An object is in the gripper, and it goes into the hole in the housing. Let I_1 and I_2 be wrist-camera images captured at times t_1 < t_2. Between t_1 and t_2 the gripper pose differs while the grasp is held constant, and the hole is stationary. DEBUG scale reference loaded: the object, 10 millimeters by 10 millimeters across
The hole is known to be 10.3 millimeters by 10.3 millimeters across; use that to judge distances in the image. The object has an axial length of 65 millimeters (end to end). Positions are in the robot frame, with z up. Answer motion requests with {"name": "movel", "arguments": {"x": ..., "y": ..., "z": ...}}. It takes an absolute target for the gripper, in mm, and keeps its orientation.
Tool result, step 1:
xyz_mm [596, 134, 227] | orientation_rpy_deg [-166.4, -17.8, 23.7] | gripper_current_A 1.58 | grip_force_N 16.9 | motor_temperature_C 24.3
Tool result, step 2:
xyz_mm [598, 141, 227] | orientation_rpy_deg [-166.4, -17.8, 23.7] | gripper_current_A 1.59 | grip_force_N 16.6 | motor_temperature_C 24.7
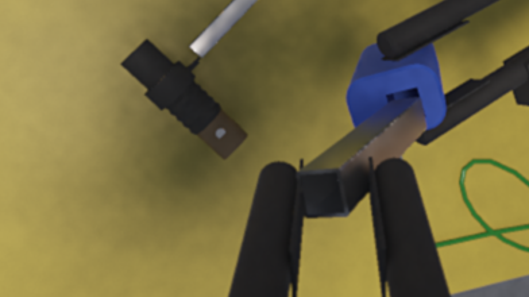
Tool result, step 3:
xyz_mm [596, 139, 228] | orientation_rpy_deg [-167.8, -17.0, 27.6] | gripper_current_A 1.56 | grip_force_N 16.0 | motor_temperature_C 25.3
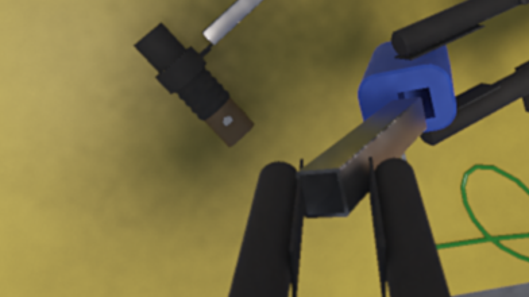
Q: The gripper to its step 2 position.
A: {"name": "movel", "arguments": {"x": 598, "y": 141, "z": 227}}
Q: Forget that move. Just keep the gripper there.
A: {"name": "movel", "arguments": {"x": 596, "y": 139, "z": 228}}
